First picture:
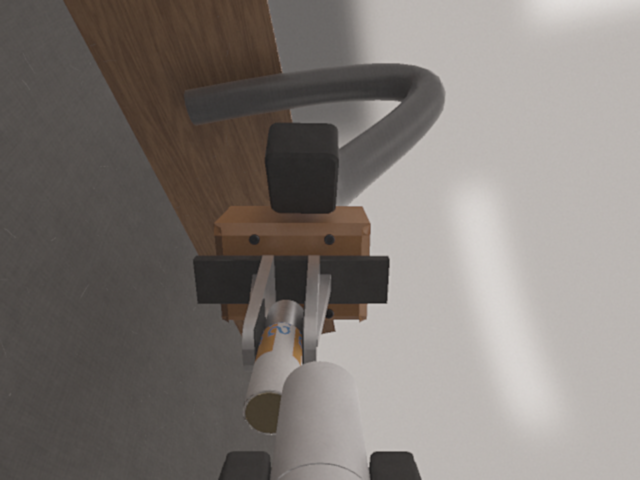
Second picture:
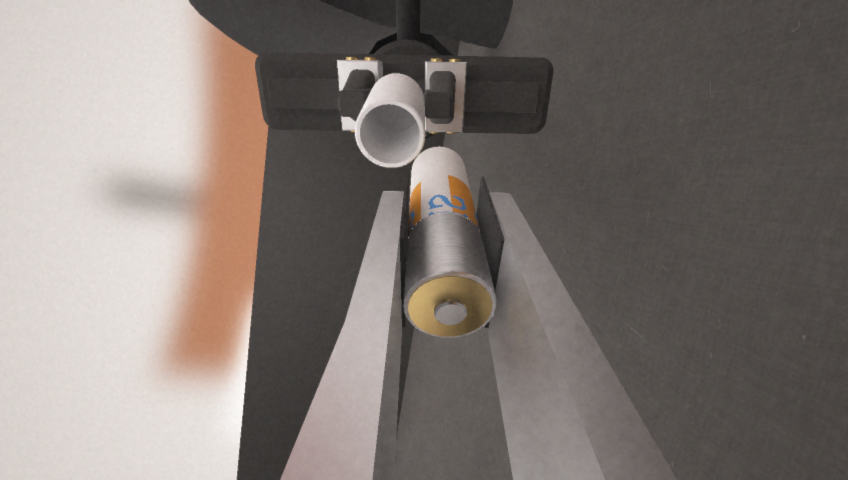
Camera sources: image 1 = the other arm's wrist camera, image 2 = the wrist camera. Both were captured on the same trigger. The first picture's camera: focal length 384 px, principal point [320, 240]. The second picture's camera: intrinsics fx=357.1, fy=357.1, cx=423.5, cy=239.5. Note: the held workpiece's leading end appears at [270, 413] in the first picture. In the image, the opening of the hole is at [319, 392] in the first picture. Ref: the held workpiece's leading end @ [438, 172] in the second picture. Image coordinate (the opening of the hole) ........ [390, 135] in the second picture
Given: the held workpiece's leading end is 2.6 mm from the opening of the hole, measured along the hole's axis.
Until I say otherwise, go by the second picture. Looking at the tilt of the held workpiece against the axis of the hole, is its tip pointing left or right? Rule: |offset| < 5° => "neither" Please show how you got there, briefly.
Tip at [438, 172]
50 mm back along its center line: [450, 308]
If it were straight, that would be at [450, 308]
The difference has a component of 0.0 px right
At about 6.51 px/mm, that's 0.0 / 6.51 = 0.0 mm
Its rear end leans asin(0.0 / 50) = 0° that way
Answer: neither
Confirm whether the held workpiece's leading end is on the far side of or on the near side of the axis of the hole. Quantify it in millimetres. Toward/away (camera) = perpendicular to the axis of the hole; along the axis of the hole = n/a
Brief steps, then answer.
The second picture: tip at [438, 172], hole at [390, 135]
The first picture: tip at [270, 413], hole at [319, 392]
Let g be the gap along the axis, d the offset away from the second picture's camera, and s the offset to the right in the second picture
s ≈ 13.1 mm
In the second picture it looks 6.0 mm out along the axis: 0.33 g + 0.92 d - 0.19 s = 6.0
In the first picture it looks -5.1 mm out along the axis: 0.64 g - 0.77 d - 0.03 s = -5.1
Solving: g = 2.6 mm, d = 8.3 mm
Answer: far side, 8.3 mm
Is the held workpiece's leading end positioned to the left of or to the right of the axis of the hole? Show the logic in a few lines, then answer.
Tip at [438, 172], hole at [390, 135]
Gap along the axis ≈ 2.6 mm
Pushed straight in, it lands at [437, 168]
Its miss has a component of 49.4 px right
Scale that way ≈ 3.76 px/mm
Offset = 49.4 / 3.76 = 13.1 mm
Answer: right
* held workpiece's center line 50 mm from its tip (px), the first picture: [286, 316]
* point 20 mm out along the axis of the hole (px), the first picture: [319, 345]
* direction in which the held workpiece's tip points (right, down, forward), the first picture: [0.00, 0.31, -0.95]
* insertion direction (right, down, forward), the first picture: [0.00, 0.31, -0.95]
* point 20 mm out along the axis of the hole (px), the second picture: [383, 166]
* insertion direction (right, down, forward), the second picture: [0.00, -0.57, 0.82]
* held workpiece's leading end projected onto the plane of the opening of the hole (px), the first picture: [268, 421]
